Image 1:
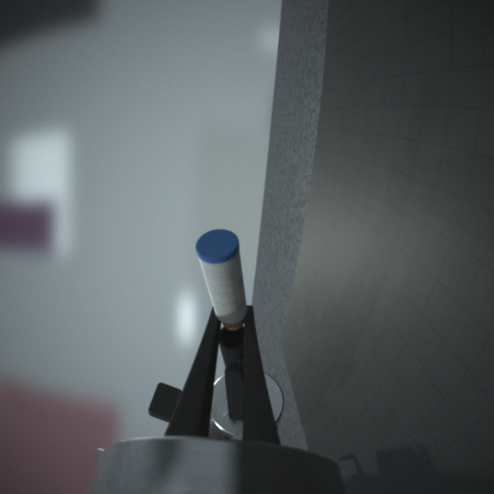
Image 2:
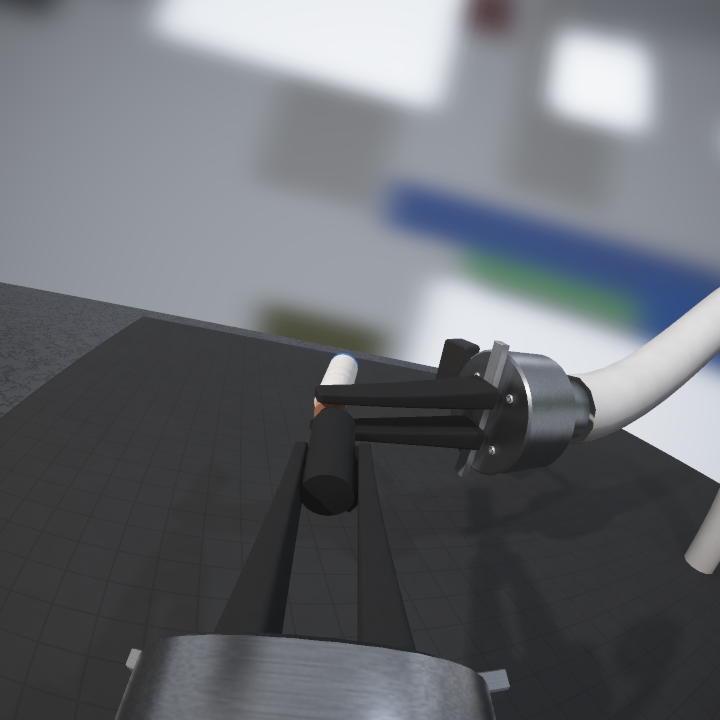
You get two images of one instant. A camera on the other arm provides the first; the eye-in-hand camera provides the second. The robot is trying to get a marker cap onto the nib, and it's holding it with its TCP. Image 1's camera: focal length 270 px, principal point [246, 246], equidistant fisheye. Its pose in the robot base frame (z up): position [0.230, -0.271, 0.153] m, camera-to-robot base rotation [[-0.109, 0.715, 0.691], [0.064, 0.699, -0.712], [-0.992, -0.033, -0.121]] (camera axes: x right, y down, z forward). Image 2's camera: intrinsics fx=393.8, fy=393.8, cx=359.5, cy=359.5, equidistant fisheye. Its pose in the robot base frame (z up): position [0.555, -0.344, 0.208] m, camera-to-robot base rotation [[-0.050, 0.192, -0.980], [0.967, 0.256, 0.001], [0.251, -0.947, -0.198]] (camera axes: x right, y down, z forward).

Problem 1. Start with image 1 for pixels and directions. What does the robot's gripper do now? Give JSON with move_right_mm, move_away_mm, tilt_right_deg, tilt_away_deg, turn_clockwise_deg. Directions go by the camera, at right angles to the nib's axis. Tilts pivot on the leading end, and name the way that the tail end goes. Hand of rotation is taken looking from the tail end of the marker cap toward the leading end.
{"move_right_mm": 2.3, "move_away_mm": 4.6, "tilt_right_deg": 2, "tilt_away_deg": 5, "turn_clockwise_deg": 0}
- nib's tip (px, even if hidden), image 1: [234, 326]
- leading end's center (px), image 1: [233, 336]
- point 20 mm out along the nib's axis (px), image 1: [237, 339]
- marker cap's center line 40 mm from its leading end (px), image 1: [238, 363]
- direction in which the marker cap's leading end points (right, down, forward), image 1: [-0.05, -0.77, -0.63]
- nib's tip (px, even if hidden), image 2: [324, 421]
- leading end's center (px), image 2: [334, 426]
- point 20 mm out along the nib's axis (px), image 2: [316, 444]
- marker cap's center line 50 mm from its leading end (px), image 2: [326, 495]
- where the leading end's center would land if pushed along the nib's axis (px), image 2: [335, 422]
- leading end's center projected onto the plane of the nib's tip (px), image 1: [232, 333]
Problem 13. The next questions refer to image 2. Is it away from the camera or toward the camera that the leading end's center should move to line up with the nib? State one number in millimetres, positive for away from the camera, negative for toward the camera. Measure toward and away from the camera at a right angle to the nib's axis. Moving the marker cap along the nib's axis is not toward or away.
2
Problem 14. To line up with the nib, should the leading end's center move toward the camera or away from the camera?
away
